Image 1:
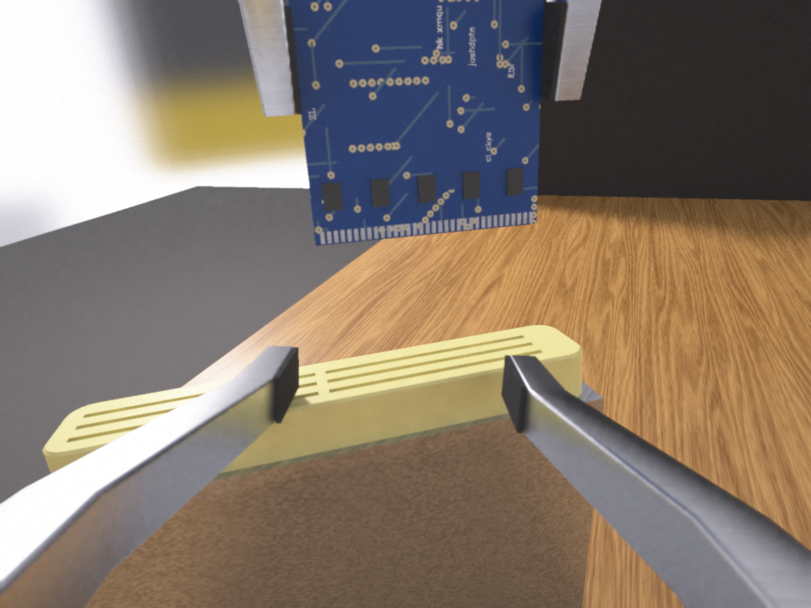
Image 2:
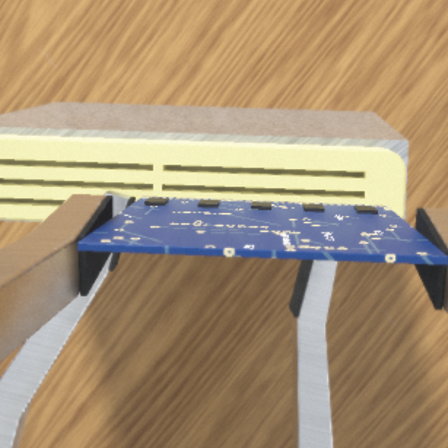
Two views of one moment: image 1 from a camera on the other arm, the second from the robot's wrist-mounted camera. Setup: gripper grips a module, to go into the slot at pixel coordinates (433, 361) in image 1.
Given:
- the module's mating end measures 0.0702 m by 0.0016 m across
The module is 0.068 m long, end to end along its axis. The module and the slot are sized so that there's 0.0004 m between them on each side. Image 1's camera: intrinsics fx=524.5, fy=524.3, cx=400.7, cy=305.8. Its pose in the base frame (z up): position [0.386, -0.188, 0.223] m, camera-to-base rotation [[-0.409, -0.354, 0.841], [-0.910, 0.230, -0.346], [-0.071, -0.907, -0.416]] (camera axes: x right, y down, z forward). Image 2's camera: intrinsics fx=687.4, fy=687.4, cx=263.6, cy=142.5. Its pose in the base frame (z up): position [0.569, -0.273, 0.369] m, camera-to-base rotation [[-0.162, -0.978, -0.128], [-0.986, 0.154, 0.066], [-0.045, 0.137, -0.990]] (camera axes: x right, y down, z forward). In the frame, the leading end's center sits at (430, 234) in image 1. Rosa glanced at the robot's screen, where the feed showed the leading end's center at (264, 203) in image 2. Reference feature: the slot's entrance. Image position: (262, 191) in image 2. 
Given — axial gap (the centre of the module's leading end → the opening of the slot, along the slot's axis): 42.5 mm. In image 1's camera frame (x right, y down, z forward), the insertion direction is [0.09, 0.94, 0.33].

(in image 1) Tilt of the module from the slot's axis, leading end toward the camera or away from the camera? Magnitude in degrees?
0°
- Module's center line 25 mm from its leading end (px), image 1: (426, 149)
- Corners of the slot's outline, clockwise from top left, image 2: (164, 184), (362, 191), (362, 198), (164, 190)
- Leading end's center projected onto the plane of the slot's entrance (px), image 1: (439, 359)

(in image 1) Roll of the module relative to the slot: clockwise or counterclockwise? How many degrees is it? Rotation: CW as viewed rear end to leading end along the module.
0°

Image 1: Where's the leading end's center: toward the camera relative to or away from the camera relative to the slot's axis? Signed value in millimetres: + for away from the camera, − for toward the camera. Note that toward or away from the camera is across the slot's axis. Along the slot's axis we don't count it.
2

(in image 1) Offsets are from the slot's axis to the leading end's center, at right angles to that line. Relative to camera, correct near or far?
Near

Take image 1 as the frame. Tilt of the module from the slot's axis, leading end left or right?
Left
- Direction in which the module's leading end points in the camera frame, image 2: [0.01, -0.05, 1.00]

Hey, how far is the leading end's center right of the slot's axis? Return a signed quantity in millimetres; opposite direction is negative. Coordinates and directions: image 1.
2

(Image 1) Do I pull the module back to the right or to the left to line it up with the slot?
left
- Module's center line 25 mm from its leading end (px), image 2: (264, 217)
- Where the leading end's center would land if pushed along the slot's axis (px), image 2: (269, 187)
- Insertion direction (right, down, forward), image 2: [0.04, -0.04, 1.00]
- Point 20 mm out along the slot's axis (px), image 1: (429, 305)
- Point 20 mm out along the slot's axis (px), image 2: (260, 198)
